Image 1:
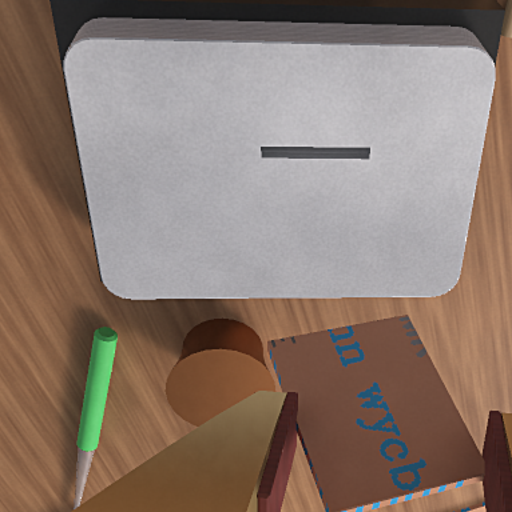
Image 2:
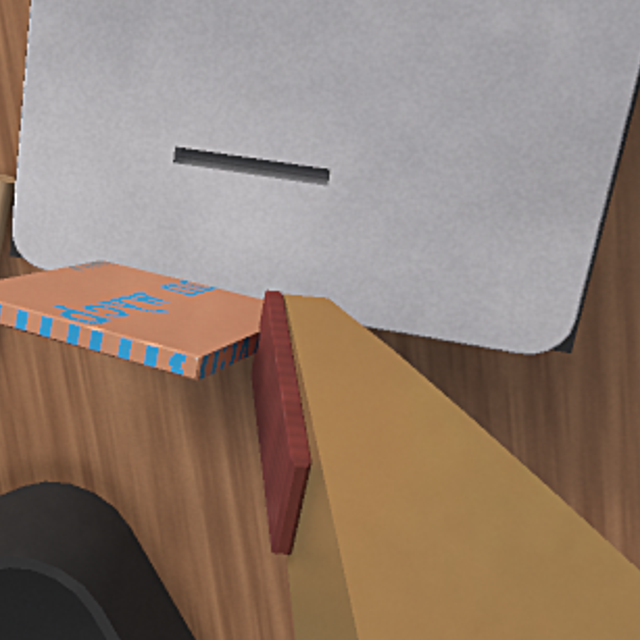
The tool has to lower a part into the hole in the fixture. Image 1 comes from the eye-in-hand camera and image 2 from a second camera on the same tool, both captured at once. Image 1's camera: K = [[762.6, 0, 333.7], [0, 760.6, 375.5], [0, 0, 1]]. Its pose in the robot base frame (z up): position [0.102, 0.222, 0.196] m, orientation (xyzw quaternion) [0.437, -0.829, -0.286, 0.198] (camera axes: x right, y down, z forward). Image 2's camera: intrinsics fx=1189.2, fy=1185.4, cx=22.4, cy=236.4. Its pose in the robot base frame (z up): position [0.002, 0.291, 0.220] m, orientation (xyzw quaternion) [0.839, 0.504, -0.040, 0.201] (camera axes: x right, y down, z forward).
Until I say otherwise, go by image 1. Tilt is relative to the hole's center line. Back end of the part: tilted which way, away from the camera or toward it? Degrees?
Away from the camera, 13°
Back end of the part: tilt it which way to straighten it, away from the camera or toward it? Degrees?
Toward the camera, 13°
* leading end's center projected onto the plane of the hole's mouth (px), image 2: (253, 155)
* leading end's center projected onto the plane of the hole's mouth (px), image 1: (314, 160)
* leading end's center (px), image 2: (199, 293)
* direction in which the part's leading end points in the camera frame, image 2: [0.48, -0.06, 0.87]
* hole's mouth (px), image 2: (250, 166)
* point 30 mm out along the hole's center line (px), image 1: (325, 217)
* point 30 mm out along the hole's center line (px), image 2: (230, 219)
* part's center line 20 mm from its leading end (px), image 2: (125, 315)
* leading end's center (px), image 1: (338, 331)
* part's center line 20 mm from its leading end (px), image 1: (381, 428)
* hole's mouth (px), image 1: (315, 152)
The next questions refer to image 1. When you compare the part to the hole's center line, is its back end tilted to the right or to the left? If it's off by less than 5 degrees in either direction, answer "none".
right
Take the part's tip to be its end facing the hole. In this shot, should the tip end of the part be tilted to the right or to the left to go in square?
It should be tilted to the right.
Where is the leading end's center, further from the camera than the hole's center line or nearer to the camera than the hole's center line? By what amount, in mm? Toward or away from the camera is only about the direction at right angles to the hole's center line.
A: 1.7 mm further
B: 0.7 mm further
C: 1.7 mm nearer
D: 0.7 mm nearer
A
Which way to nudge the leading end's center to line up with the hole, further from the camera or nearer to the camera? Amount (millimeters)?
1.7 mm nearer
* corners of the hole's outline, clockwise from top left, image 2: (175, 146), (330, 169), (327, 186), (173, 162)
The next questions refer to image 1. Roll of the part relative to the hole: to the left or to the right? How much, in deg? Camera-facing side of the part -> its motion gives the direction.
0 degrees
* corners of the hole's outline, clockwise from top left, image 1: (260, 146), (370, 147), (369, 159), (261, 158)
